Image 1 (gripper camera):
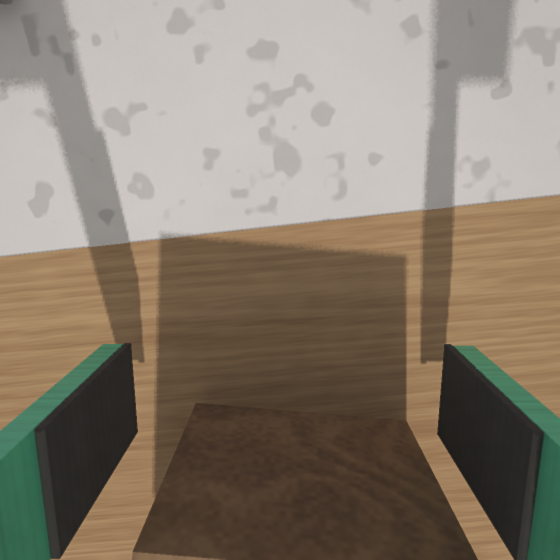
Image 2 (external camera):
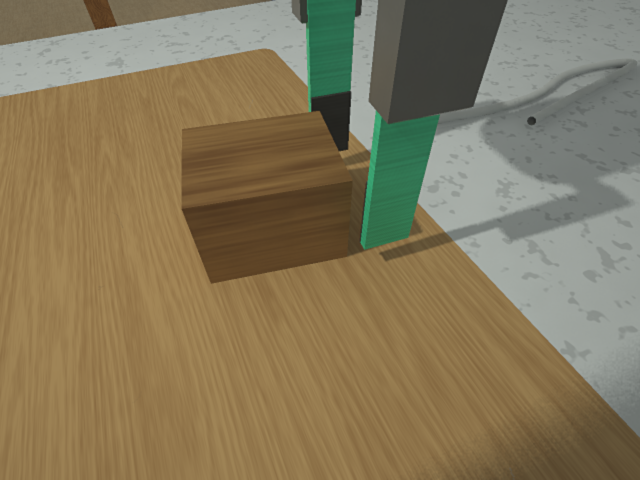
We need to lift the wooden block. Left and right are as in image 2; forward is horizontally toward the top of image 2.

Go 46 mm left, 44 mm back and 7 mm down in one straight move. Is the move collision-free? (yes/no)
no
